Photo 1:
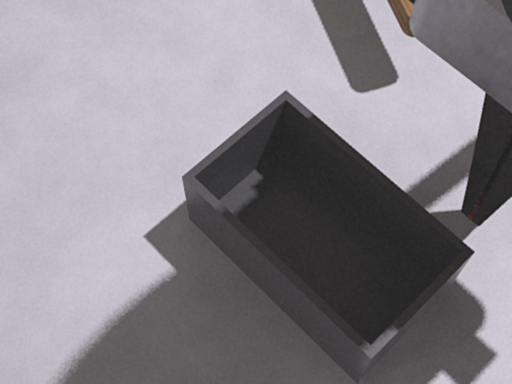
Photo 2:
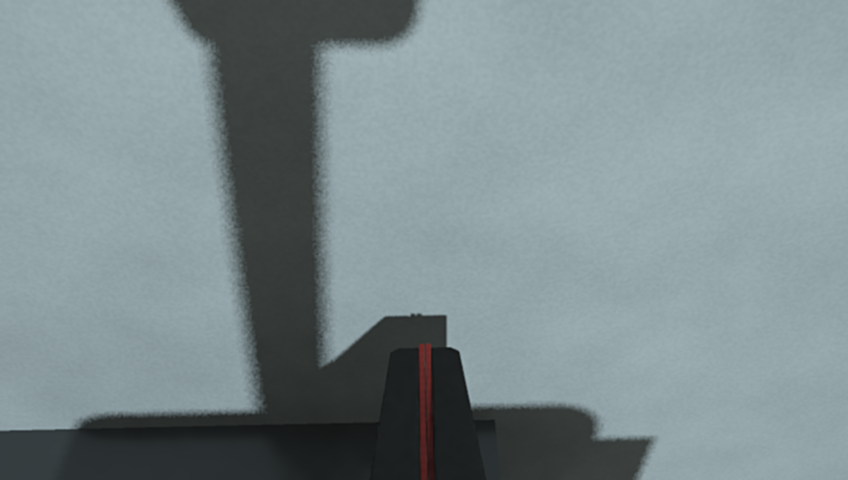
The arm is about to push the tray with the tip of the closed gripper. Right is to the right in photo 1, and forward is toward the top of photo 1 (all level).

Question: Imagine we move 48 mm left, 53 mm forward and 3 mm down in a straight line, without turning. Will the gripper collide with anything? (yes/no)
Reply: no
